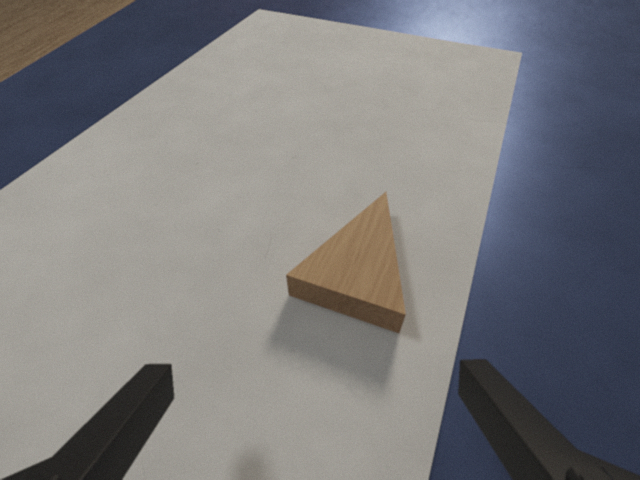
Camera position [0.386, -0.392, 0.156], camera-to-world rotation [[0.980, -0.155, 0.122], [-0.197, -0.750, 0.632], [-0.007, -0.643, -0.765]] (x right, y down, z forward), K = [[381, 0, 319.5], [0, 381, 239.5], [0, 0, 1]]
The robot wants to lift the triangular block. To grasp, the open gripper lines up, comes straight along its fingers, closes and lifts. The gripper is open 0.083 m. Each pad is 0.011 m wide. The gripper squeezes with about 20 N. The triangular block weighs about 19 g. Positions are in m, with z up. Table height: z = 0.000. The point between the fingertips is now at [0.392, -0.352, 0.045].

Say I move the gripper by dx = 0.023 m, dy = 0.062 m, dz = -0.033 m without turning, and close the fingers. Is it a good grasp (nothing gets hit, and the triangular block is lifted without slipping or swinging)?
Yes.
